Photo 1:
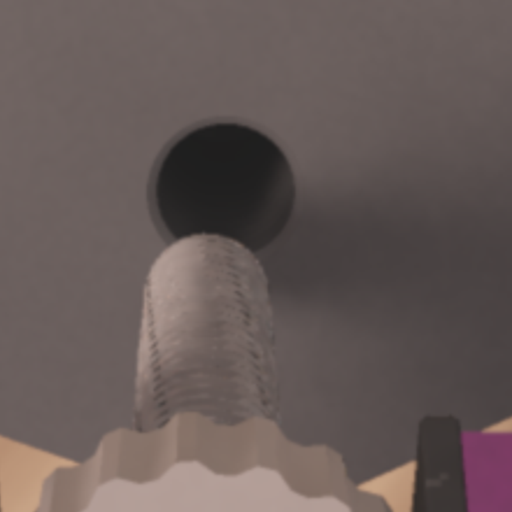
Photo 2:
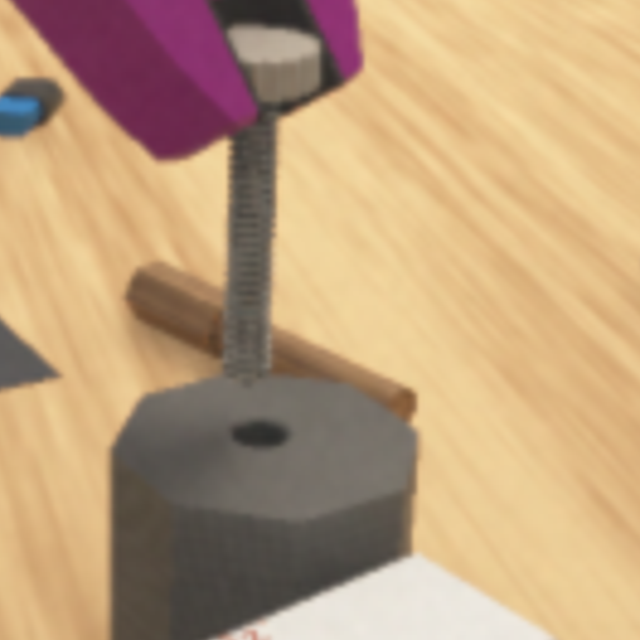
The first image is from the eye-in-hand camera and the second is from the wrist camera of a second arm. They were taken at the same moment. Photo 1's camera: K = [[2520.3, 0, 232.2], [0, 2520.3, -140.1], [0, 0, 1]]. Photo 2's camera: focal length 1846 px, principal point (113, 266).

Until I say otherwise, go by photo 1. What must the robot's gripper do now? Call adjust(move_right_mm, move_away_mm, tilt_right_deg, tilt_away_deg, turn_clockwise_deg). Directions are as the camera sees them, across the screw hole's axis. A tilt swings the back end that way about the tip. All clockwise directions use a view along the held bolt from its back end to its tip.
adjust(1.3, -4.1, 0, 0, 0)
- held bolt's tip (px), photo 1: (206, 292)
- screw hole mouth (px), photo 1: (225, 193)
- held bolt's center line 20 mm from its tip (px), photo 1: (206, 398)
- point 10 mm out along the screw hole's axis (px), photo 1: (226, 234)
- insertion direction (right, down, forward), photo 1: [-0.01, -0.12, 0.99]
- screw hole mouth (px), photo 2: (260, 432)
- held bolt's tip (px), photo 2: (245, 374)
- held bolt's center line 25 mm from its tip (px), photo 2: (250, 231)
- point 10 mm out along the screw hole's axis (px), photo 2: (262, 377)
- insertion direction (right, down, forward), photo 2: [0.00, 0.92, 0.39]
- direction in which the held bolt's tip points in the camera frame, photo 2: [0.00, 0.92, 0.39]
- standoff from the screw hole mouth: 8.6 mm
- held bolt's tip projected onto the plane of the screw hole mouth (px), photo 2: (244, 421)
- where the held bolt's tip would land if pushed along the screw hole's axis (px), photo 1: (206, 254)
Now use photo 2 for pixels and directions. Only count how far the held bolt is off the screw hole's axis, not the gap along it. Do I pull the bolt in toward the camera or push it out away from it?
Pull it in toward the camera, 3.4 mm.
